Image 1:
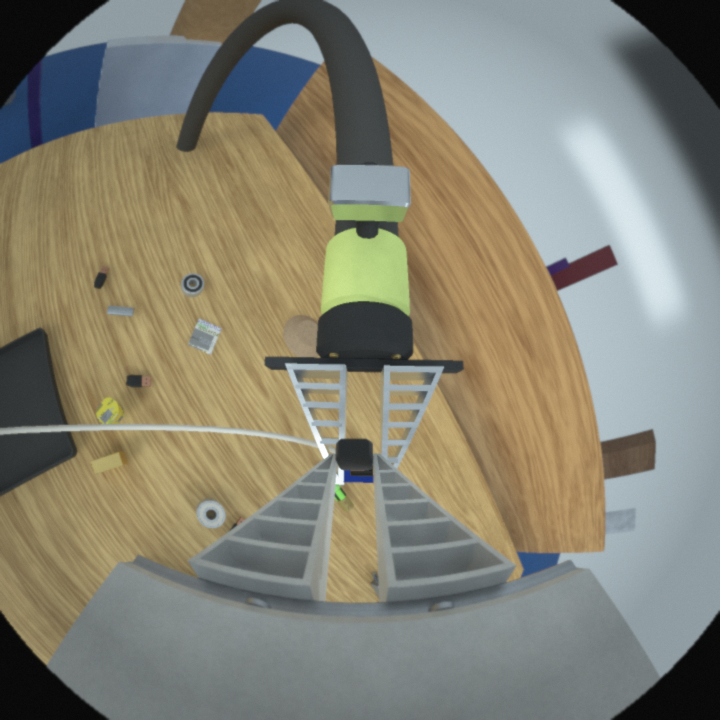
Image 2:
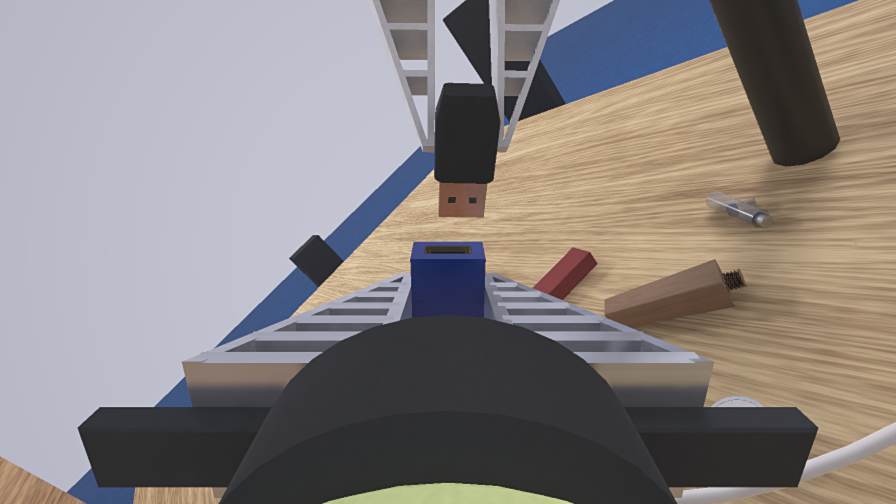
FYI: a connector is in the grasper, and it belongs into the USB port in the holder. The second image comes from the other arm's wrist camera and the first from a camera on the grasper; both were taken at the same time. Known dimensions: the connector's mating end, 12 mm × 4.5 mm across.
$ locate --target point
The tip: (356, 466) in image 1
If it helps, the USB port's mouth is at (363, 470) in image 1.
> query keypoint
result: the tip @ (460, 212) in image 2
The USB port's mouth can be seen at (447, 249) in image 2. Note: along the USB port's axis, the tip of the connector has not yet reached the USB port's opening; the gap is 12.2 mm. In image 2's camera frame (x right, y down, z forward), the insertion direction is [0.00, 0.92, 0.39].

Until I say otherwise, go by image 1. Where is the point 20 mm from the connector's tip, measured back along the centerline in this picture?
(355, 456)
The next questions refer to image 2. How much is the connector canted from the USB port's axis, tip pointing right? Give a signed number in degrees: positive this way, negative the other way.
-2
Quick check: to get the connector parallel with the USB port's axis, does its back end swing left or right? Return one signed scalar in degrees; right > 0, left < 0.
-2
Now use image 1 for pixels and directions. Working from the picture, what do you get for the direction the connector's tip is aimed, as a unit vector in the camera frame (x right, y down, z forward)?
[0.02, 0.57, 0.82]
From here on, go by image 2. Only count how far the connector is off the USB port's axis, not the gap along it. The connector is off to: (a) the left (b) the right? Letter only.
b
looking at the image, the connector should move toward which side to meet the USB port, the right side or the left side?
the left side
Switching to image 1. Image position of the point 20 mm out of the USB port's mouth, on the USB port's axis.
(363, 476)
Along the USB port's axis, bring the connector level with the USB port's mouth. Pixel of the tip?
(356, 463)
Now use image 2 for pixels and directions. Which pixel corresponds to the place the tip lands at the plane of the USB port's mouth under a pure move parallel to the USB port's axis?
(460, 255)
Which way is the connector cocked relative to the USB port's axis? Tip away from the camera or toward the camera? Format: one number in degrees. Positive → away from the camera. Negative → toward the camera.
19
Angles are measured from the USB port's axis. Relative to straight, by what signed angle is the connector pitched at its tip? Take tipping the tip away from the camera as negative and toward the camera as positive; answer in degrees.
-19°
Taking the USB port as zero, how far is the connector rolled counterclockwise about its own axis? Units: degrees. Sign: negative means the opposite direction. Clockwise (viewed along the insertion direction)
1
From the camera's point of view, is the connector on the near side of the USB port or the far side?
The near side.
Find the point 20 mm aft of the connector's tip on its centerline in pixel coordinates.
(465, 144)
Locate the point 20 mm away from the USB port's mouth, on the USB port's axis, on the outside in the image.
(447, 180)
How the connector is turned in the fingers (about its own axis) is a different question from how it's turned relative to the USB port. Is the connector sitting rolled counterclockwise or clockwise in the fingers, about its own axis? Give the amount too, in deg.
0°
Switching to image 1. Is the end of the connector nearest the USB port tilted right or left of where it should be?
right
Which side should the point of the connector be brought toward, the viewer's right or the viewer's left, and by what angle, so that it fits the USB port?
The viewer's left, 2°
